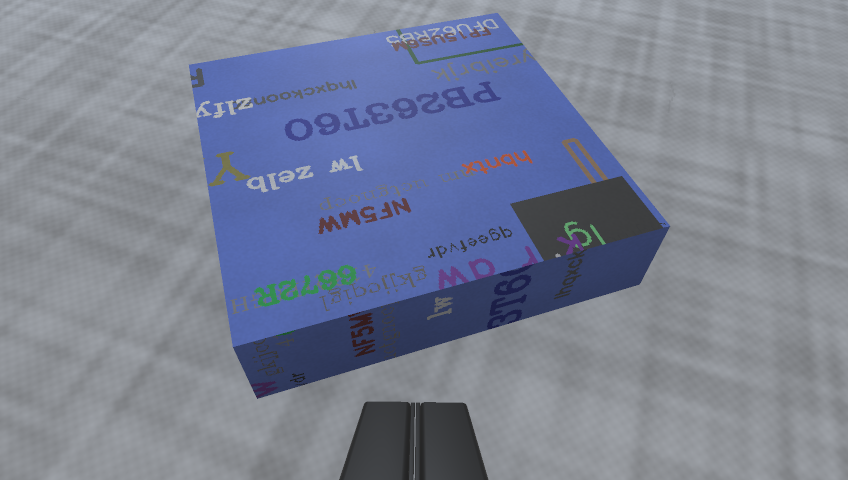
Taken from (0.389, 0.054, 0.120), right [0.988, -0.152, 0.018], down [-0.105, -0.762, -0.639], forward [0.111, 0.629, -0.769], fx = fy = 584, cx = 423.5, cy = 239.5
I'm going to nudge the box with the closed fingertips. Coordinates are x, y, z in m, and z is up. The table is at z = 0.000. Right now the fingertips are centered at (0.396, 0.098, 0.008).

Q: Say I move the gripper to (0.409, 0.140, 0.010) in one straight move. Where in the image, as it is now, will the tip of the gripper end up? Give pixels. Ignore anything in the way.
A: (444, 251)

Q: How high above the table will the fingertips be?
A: 0.010 m

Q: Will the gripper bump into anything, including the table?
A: Yes
